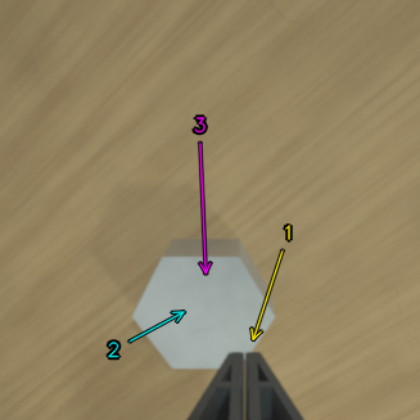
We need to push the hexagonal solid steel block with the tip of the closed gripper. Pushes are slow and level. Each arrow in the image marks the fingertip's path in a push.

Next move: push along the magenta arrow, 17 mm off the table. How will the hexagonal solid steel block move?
It slides along with almost no turn.
